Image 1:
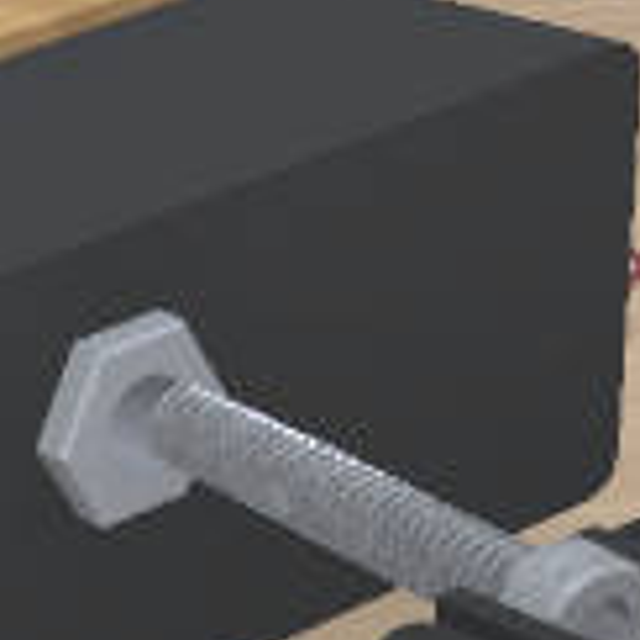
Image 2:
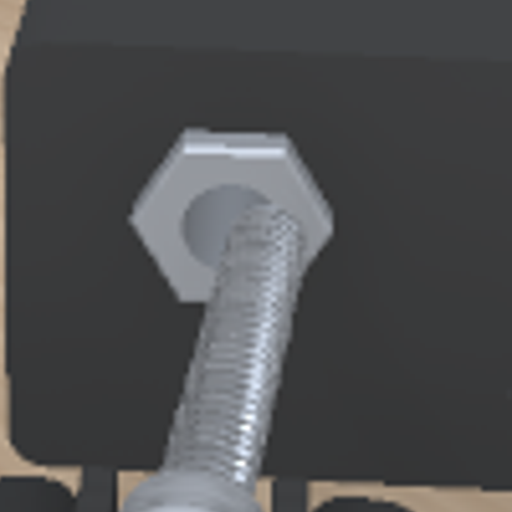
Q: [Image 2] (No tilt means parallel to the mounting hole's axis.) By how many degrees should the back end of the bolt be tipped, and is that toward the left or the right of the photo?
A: 6°, toward the right.

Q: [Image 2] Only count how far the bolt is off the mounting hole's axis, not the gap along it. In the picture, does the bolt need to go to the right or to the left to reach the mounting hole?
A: It needs to go to the left.

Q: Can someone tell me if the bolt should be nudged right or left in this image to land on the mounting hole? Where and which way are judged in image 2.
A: It should be nudged left.
